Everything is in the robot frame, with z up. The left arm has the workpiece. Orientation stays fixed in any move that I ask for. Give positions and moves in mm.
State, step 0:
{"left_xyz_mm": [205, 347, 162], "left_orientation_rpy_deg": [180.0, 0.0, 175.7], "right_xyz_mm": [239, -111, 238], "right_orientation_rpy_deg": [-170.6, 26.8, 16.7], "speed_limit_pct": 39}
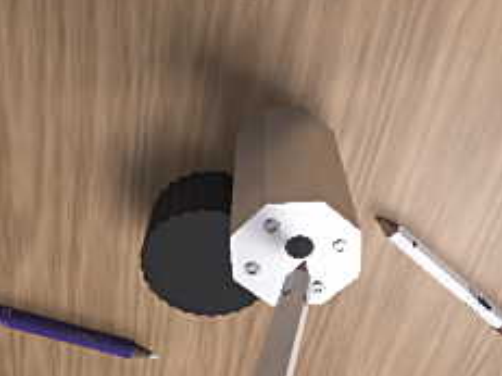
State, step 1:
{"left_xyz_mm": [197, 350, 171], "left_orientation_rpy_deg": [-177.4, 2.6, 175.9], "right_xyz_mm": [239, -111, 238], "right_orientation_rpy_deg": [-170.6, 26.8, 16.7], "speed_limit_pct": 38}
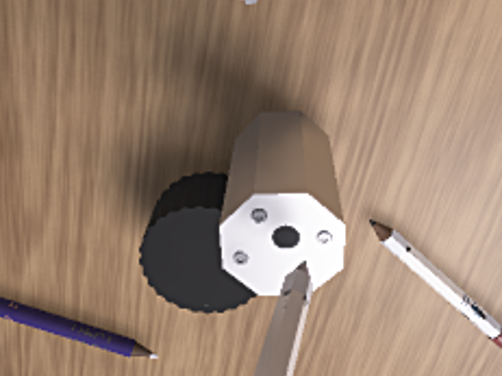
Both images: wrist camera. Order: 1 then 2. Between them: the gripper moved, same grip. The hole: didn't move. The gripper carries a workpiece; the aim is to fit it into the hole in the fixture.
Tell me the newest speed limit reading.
38%

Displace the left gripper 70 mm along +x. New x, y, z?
[267, 350, 171]

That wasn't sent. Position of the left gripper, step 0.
[205, 347, 162]
